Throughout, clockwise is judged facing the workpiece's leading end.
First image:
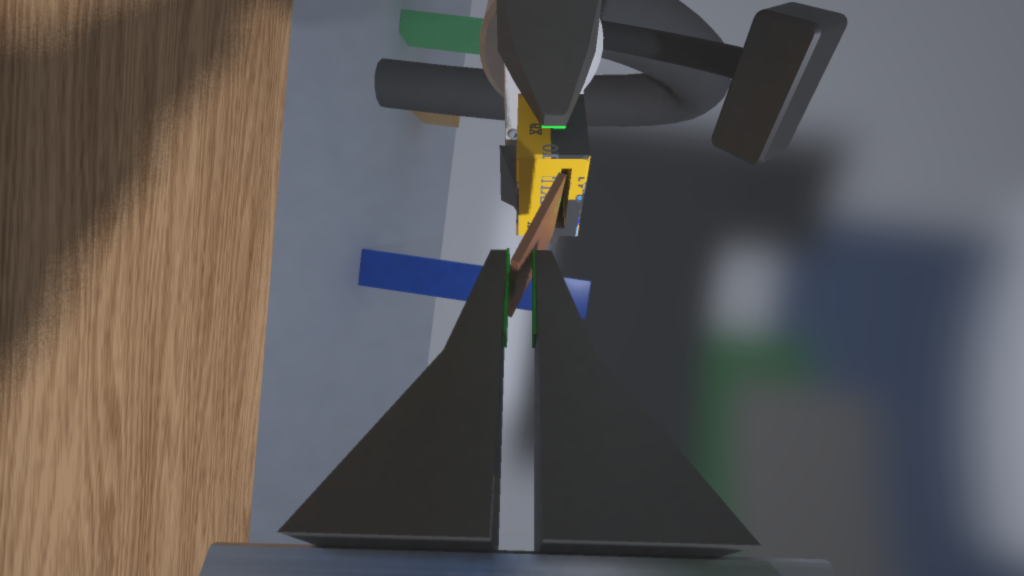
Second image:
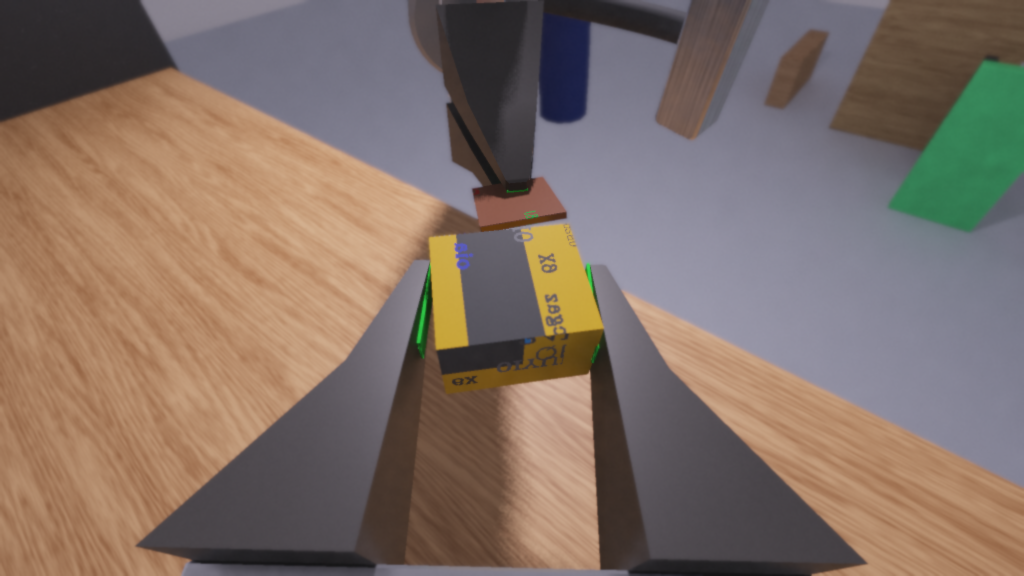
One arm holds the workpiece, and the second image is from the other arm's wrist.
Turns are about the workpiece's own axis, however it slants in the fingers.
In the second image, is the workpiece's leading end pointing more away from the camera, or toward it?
Toward
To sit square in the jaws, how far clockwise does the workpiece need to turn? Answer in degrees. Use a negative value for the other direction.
4.8
